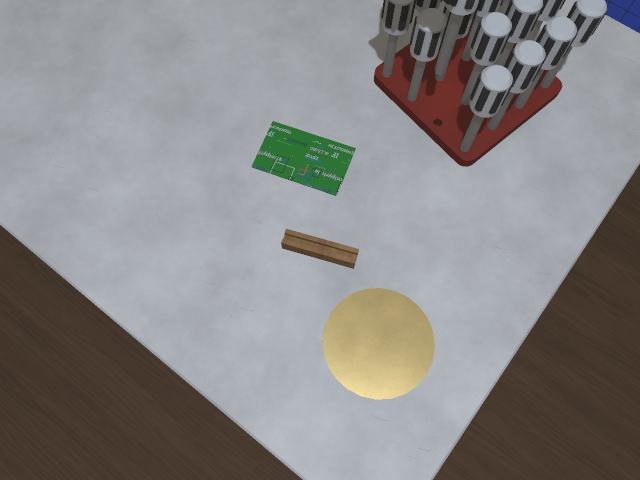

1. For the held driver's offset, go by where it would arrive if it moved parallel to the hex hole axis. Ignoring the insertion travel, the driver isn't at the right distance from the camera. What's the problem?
It's too far from the camera.
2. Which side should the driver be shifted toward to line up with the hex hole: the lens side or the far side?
the lens side
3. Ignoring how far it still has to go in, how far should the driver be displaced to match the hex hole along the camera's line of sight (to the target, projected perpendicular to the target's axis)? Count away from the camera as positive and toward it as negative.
-1.8 mm
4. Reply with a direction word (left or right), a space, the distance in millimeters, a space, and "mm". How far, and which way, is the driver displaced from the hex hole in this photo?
left 12.8 mm
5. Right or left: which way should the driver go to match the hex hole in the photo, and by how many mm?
Right, 12.8 mm
